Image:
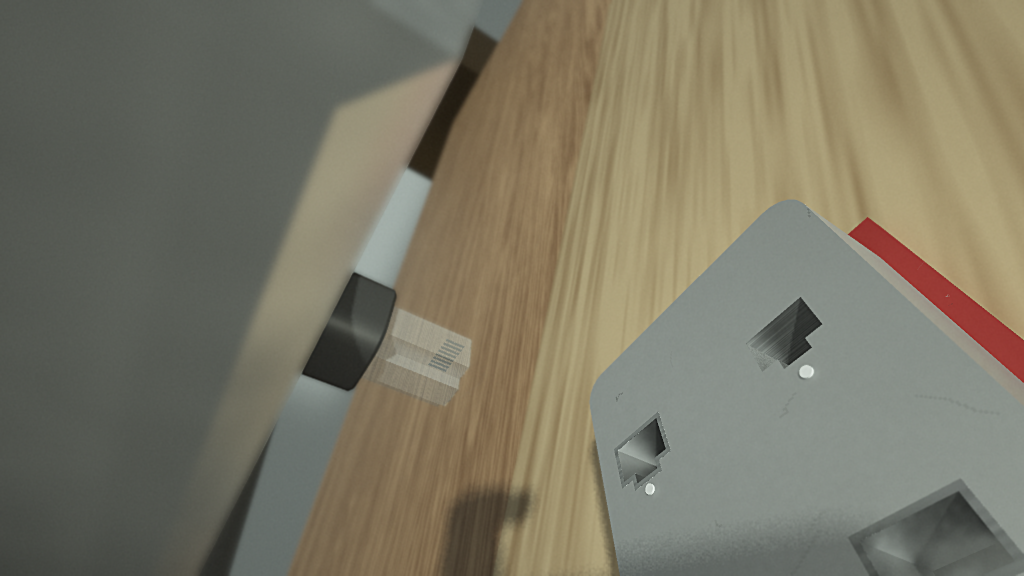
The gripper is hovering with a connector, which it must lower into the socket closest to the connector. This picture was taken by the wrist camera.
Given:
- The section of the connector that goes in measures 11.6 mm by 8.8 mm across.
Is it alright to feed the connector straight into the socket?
Yes. It's lined up and straight, so push it straight in.
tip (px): [455, 373]
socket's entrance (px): [640, 449]
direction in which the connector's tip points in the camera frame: [0.85, 0.42, 0.31]
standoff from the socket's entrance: 41.9 mm
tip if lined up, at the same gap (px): [455, 374]
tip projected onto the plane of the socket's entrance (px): [640, 449]
